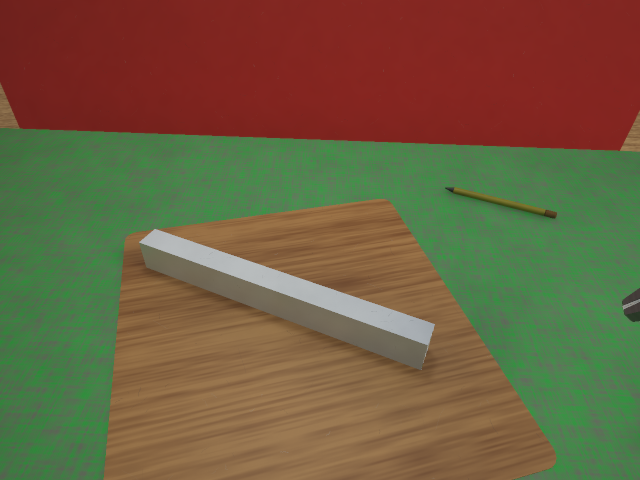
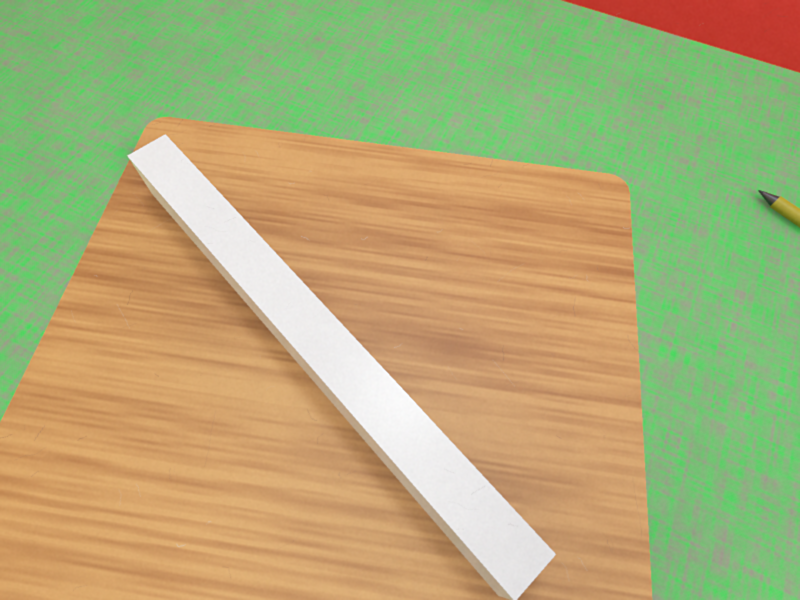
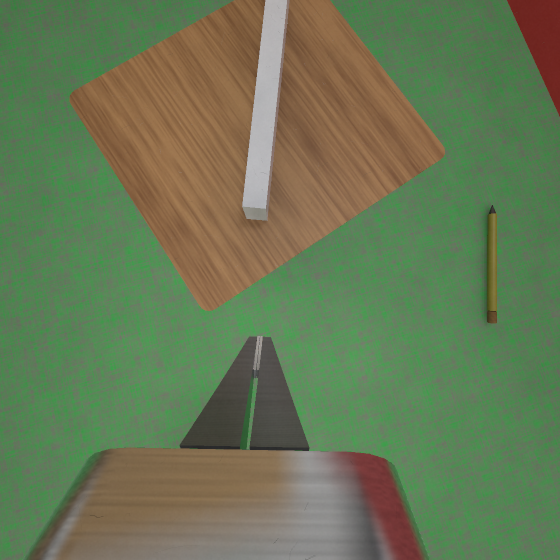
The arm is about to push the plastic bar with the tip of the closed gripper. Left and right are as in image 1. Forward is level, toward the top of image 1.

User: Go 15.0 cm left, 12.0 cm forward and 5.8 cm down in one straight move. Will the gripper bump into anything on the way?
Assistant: No
